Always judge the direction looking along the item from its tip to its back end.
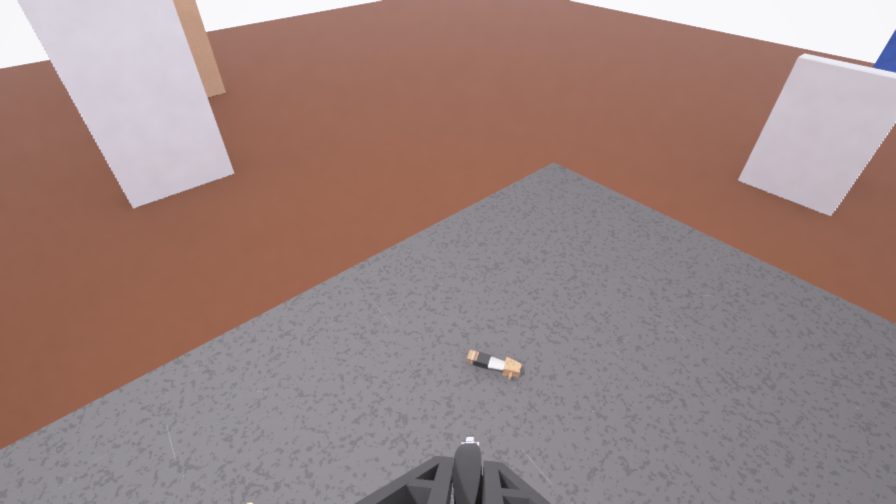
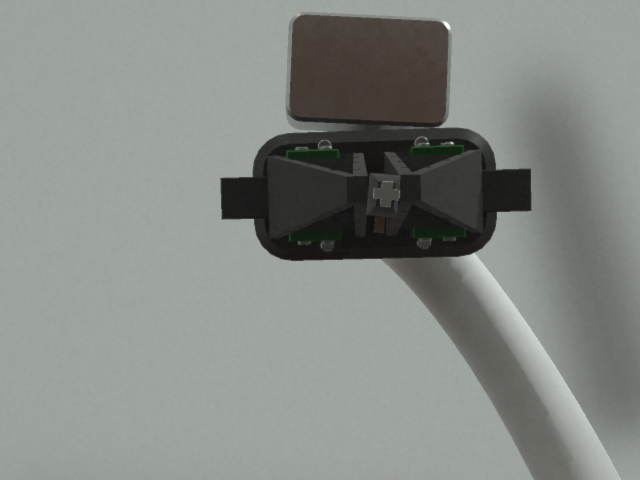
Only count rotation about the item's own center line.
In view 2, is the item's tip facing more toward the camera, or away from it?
toward

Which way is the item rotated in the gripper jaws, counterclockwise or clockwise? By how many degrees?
clockwise, 7°

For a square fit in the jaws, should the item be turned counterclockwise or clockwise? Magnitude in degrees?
counterclockwise, 7°
